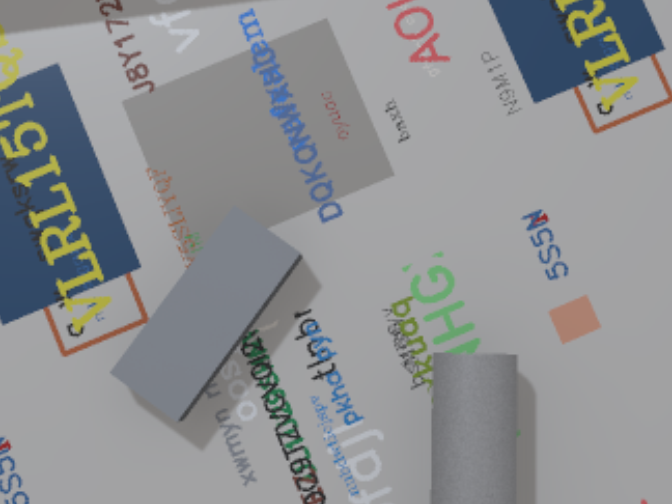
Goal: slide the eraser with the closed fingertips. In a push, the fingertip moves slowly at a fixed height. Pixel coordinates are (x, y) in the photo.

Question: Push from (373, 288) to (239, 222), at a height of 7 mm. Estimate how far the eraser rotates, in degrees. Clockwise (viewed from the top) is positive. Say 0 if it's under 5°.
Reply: -37
